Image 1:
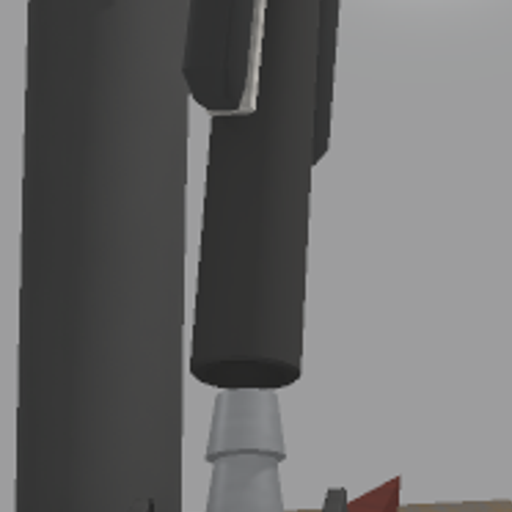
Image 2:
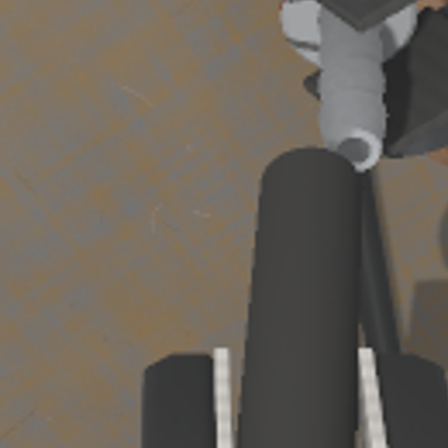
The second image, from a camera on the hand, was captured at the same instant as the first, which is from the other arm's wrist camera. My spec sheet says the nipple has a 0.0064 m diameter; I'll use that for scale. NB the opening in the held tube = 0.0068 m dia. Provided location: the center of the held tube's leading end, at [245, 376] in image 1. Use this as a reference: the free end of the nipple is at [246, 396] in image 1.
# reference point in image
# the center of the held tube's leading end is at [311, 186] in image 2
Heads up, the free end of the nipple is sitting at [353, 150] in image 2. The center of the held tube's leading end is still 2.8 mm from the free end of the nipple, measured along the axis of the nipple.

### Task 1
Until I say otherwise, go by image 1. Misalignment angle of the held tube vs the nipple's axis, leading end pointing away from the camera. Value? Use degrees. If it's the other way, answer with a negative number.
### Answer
-1
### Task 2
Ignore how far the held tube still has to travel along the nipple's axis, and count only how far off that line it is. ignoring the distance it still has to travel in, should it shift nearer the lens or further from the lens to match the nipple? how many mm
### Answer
nearer the lens, 4.2 mm
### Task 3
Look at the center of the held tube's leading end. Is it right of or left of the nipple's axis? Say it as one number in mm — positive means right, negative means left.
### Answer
-0.2
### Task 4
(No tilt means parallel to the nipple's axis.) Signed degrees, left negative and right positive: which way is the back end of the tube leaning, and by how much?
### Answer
+3°
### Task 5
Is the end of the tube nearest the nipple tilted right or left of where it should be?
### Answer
left
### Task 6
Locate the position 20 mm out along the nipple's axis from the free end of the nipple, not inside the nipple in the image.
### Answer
[250, 165]
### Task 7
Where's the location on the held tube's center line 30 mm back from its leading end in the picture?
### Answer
[266, 58]
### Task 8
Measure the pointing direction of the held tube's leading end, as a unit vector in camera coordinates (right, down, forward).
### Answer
[-0.01, 0.86, -0.50]
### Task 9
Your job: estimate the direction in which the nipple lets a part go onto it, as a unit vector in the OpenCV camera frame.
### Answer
[0.04, 0.88, -0.48]
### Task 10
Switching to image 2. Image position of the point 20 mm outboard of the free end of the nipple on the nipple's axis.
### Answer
[358, 305]
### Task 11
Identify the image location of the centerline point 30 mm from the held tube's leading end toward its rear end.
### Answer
[297, 428]
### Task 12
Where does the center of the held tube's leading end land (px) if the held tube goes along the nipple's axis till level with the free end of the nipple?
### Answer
[311, 166]
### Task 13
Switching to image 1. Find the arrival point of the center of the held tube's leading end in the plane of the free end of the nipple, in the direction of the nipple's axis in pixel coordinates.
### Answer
[244, 409]
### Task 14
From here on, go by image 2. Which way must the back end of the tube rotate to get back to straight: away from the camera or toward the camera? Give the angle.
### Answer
Away from the camera, 2°
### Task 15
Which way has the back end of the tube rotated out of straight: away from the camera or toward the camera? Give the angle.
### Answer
Toward the camera, 2°
